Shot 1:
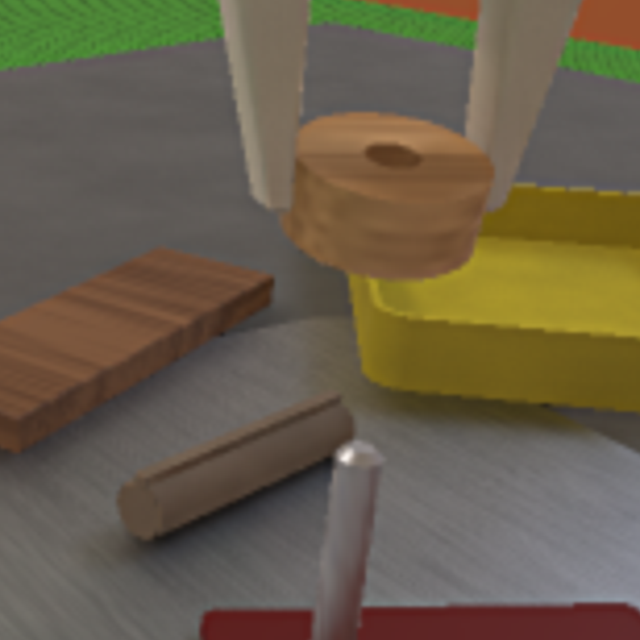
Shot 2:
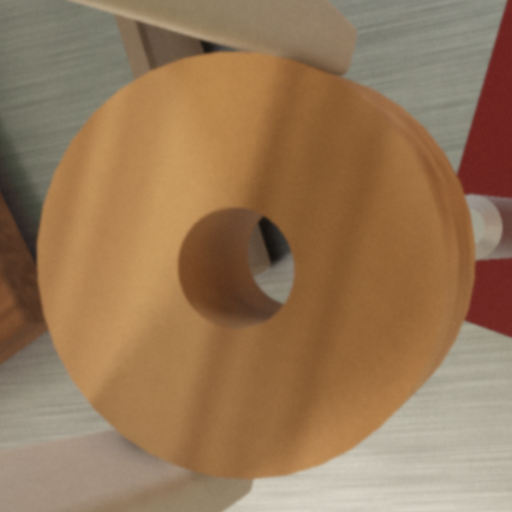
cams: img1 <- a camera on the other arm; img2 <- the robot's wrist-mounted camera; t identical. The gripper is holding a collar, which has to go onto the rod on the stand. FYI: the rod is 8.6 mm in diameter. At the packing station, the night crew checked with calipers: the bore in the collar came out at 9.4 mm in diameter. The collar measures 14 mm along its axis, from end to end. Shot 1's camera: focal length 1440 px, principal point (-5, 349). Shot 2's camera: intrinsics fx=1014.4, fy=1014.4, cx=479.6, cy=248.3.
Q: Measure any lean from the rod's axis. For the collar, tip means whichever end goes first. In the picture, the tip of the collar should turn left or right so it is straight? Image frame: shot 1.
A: right

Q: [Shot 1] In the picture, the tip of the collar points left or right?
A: left

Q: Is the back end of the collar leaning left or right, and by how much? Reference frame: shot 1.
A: Right, 4°

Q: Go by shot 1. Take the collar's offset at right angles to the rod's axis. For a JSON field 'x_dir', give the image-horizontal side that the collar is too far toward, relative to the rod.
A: left

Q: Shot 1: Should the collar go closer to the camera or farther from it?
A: Farther

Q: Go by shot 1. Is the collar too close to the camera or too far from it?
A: Too close

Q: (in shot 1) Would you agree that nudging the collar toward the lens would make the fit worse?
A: Yes

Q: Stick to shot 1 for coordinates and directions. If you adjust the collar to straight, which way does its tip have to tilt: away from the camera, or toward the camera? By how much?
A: Toward the camera, 11 degrees
